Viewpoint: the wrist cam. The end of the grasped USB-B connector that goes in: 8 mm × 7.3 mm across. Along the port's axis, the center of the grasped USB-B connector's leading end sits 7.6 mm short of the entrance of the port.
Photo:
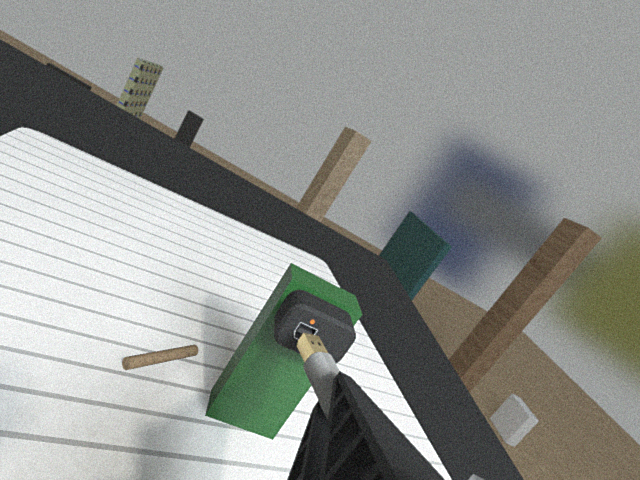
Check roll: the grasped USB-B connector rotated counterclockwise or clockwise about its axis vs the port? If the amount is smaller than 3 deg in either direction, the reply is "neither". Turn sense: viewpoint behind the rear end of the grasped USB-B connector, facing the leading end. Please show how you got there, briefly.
Across its leading end, its midline runs from (302, 346) to (311, 333)
Matched to the port, that would run from (302, 346) to (311, 333)
So it's rolled about 0°
Final answer: neither
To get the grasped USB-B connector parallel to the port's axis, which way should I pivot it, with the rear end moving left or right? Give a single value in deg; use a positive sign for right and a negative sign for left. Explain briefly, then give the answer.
Leading end at (306, 340)
20 mm back along its center line: (325, 376)
If it were straight, that would be at (309, 371)
The difference has a component of 14.7 px right
At about 2.67 px/mm, that's 14.7 / 2.67 = 5.5 mm
Its rear end leans asin(5.5 / 20) = 16° that way, so its leading end points left
Final answer: -16
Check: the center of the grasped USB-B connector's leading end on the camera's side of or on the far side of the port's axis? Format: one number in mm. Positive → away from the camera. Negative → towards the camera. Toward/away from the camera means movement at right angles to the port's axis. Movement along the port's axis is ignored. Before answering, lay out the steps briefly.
Leading end at (306, 340), port at (304, 333)
Gap along the axis ≈ 7.6 mm
Pushed straight in, it lands at (305, 330)
Its miss has a component of 2.6 px towards the camera
Scale that way ≈ 1.95 px/mm
Offset = 2.6 / 1.95 = 1.3 mm
Final answer: -1.3
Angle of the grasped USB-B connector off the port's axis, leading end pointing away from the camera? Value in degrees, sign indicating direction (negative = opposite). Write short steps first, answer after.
Leading end at (306, 340)
20 mm back along its center line: (325, 376)
If it were straight, that would be at (309, 371)
The difference has a component of 9.4 px away from the camera
At about 2.16 px/mm, that's 9.4 / 2.16 = 4.4 mm
Its rear end leans asin(4.4 / 20) = 13° that way, so its leading end points towards the camera
Final answer: -13
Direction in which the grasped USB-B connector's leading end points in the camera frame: [-0.40, -0.51, 0.76]
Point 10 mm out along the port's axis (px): (305, 346)
